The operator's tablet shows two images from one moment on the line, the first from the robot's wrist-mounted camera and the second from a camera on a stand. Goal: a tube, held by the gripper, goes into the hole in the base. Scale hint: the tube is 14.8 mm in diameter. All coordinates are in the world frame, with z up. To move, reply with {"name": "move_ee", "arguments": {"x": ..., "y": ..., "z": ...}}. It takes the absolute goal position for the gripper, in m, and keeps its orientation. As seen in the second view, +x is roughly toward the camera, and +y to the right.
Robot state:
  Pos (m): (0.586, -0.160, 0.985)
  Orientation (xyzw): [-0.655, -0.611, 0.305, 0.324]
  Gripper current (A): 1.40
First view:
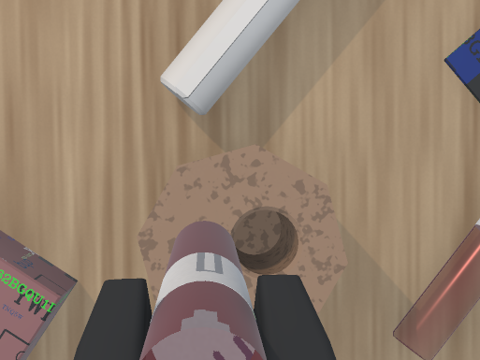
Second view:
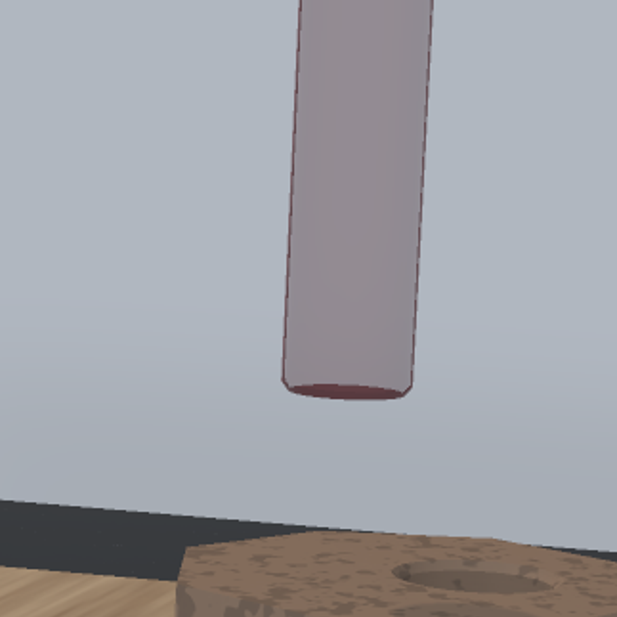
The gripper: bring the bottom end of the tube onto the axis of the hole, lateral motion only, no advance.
{"name": "move_ee", "arguments": {"x": 0.588, "y": -0.144, "z": 0.985}}
